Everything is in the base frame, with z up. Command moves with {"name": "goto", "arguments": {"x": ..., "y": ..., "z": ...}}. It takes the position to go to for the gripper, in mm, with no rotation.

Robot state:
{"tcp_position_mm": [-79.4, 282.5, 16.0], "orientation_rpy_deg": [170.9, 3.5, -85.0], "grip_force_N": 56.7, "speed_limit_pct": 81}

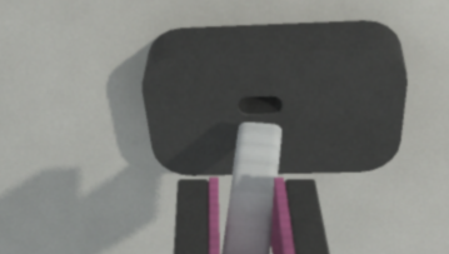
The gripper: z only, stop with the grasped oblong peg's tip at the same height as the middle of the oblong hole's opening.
{"name": "goto", "arguments": {"x": -79.4, "y": 282.5, "z": 8.2}}
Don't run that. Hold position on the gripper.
{"name": "goto", "arguments": {"x": -79.4, "y": 282.5, "z": 16.0}}
